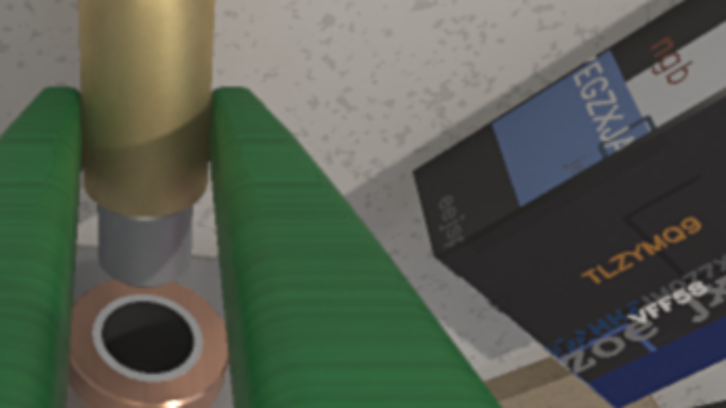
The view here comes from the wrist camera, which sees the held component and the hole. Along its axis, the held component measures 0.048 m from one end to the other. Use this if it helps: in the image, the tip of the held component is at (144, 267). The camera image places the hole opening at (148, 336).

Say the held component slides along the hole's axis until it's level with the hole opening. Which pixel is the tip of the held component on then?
(136, 312)
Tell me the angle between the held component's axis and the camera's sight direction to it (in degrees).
52°
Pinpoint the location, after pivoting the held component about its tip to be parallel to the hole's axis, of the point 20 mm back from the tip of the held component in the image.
(165, 157)
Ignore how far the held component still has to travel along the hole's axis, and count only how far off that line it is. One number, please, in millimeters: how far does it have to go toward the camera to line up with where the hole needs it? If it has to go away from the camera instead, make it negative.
+3.9 mm
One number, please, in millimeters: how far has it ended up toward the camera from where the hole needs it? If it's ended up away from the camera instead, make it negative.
-3.9 mm
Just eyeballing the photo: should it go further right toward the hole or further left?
It should go further right.
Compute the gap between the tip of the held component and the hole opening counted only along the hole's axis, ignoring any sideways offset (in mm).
9.0 mm
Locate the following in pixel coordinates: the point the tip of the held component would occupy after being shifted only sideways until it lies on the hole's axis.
(156, 292)
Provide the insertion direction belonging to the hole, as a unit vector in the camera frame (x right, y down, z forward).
[-0.12, 0.75, 0.65]
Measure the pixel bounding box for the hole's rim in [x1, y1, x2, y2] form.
[101, 300, 194, 374]
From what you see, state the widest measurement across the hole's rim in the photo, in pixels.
94 px
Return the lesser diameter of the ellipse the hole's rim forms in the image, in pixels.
73 px
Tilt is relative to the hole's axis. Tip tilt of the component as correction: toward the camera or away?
As correction, the tip should be tilted 8° away from the camera.
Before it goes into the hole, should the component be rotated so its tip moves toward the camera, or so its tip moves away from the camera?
It should be rotated so its tip moves away from the camera.
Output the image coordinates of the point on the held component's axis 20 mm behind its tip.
(145, 140)
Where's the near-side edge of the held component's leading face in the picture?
(140, 288)
